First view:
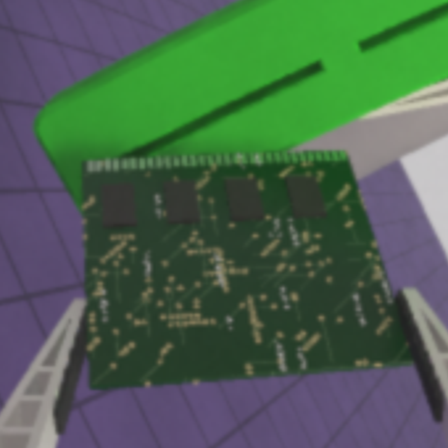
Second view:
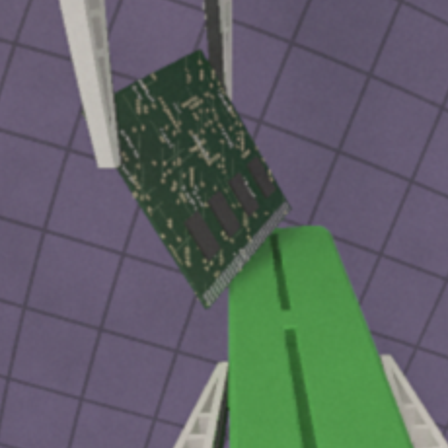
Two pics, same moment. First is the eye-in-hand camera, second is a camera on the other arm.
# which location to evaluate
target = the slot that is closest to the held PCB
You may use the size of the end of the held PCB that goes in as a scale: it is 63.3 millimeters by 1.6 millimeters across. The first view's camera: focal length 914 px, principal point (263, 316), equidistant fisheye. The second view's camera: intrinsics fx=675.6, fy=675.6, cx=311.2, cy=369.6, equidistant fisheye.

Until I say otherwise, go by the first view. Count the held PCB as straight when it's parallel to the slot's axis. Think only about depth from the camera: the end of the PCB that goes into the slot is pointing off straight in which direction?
Toward the camera

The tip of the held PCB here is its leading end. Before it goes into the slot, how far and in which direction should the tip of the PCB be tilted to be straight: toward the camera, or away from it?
24° away from the camera

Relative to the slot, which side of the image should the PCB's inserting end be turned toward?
Right

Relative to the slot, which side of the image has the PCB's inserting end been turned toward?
Left

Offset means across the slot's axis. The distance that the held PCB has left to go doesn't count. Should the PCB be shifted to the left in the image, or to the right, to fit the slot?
It should be shifted to the left.

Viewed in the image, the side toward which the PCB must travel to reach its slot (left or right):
Left

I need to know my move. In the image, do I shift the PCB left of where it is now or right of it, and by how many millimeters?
Left of it, 4.9 mm

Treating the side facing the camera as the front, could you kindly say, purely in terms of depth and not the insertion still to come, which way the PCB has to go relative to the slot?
Toward the front

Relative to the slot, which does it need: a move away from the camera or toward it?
toward

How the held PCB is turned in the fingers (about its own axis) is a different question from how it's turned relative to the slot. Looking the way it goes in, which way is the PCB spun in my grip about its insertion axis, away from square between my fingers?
Clockwise

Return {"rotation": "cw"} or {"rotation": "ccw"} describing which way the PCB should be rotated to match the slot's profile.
{"rotation": "ccw"}
